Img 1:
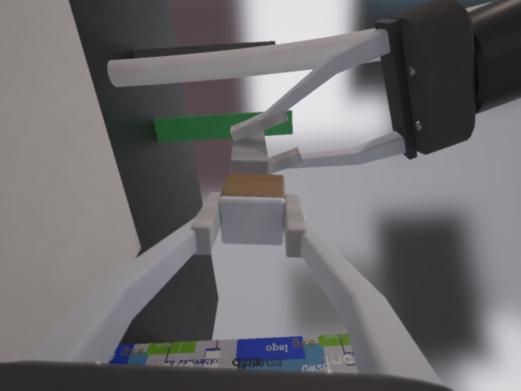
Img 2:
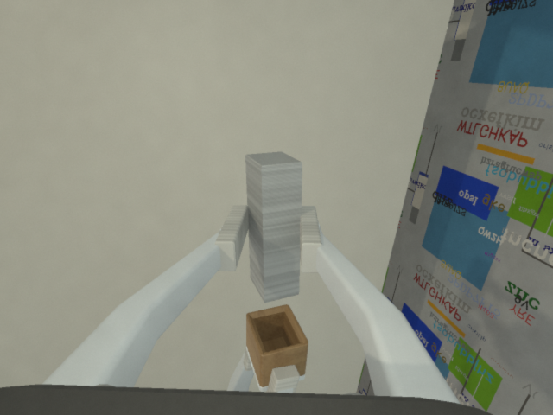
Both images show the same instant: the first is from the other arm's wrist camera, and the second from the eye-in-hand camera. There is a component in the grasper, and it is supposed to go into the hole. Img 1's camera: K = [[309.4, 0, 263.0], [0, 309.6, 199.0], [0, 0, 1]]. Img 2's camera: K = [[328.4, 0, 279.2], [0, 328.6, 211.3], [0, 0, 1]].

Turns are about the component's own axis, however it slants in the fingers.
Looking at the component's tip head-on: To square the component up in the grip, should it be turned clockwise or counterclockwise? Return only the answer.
counterclockwise
